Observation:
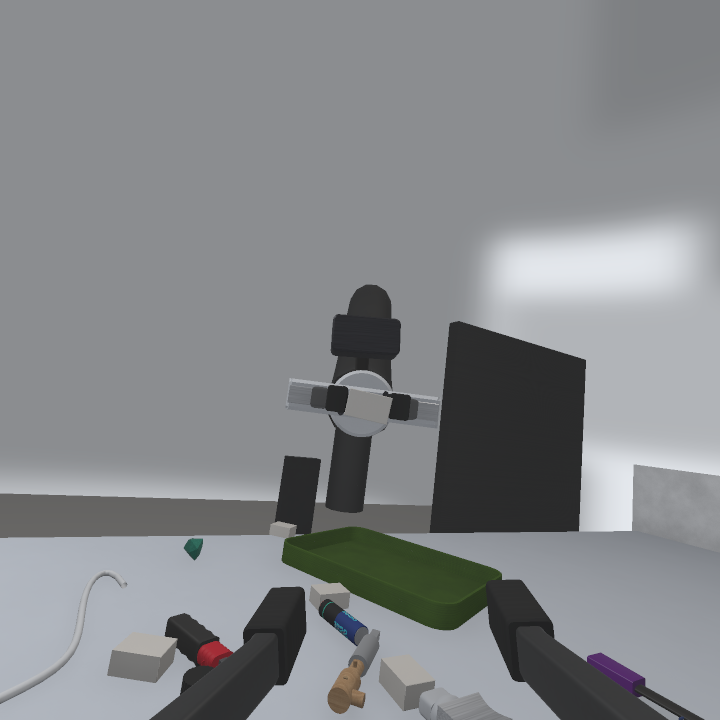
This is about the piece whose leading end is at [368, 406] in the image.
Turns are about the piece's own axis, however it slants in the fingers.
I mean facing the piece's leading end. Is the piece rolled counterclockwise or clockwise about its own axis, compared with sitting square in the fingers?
clockwise
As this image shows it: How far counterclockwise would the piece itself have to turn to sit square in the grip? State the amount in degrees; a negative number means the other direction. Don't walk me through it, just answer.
6
